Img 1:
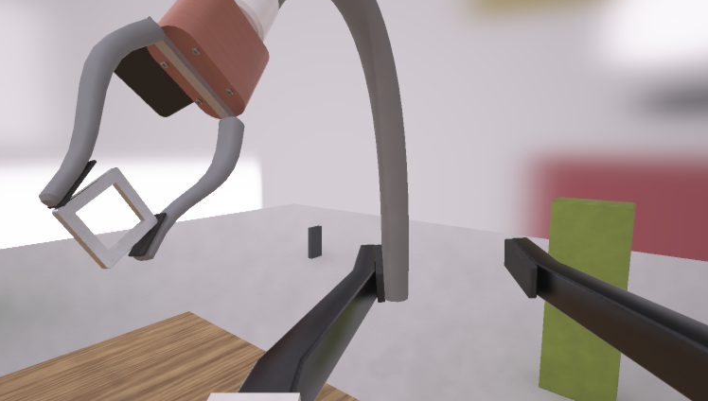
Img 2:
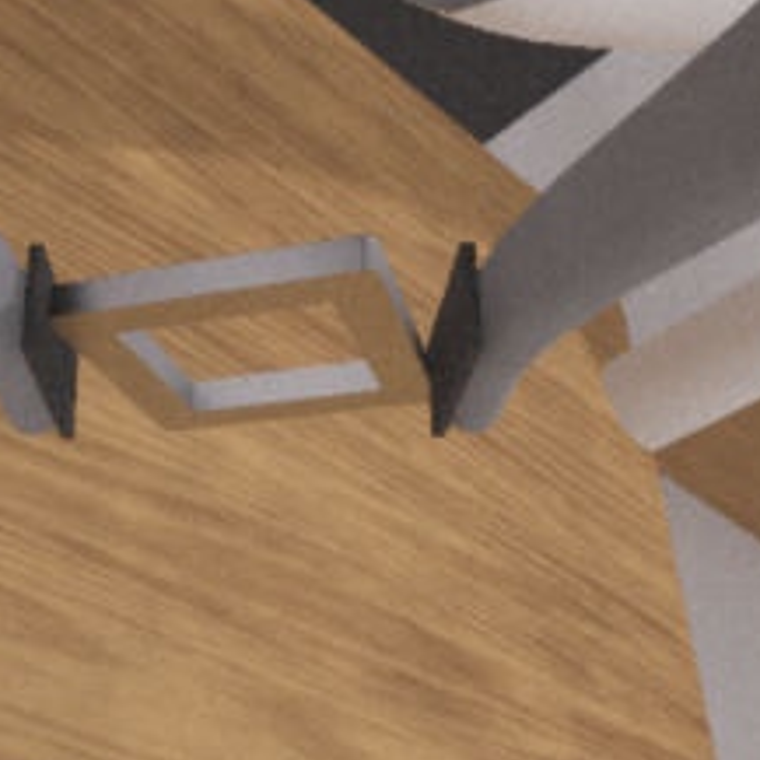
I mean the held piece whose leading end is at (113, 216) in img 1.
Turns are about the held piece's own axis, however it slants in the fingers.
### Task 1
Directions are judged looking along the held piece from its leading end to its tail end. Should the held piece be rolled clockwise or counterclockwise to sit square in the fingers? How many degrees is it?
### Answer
counterclockwise, 17 degrees
